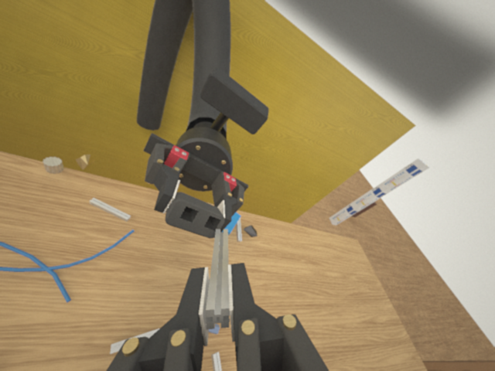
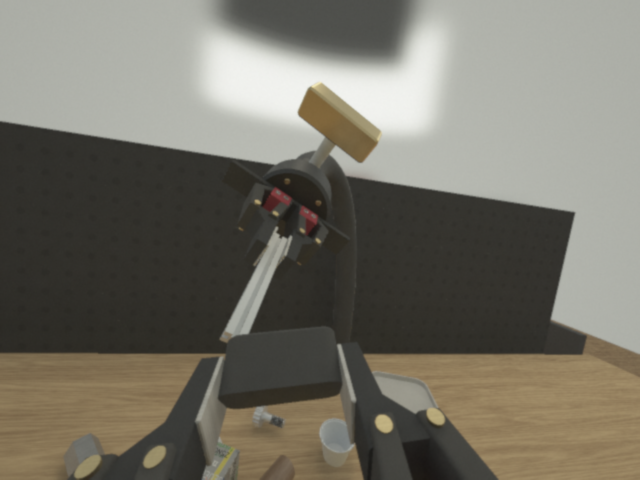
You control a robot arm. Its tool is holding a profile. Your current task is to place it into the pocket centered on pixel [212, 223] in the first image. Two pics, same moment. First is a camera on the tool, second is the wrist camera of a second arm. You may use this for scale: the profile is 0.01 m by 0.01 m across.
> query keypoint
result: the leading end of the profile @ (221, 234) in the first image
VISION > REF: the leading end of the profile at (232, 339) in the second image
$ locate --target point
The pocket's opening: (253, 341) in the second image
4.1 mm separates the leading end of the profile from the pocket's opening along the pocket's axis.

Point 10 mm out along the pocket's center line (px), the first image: (215, 229)
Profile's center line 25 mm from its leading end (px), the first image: (221, 251)
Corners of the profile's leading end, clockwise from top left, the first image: (215, 229), (227, 229), (227, 239), (215, 240)
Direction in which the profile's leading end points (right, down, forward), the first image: [-0.12, -0.20, 0.97]
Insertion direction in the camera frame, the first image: [-0.37, -0.24, 0.90]
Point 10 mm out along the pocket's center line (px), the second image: (255, 320)
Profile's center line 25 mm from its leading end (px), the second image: (252, 296)
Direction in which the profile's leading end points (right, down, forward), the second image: [-0.14, 0.60, -0.79]
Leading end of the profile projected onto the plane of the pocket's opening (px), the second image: (231, 348)
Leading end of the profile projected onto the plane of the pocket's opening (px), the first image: (220, 232)

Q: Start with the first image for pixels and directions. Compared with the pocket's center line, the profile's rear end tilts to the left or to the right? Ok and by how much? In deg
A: 13 degrees left

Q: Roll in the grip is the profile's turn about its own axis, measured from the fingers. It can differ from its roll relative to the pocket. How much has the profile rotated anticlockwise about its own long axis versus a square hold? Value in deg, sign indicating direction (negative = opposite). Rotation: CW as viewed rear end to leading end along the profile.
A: -5

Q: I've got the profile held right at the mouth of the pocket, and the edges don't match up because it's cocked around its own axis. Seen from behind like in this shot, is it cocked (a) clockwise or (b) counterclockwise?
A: b

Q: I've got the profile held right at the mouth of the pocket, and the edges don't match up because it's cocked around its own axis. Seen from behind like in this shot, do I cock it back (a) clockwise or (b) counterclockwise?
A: a

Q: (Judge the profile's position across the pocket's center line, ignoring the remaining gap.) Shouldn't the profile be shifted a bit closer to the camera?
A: Yes

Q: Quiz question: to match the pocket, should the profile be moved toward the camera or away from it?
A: Toward it

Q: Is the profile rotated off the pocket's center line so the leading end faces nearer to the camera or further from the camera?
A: Further

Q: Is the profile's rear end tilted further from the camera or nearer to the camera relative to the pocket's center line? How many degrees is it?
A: 8 degrees nearer

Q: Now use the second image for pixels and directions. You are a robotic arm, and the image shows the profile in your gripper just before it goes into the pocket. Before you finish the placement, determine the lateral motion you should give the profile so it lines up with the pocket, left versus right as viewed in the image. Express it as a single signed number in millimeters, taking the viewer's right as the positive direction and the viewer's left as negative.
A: +9.1 mm

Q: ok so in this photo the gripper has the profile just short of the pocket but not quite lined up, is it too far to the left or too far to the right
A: too far to the left
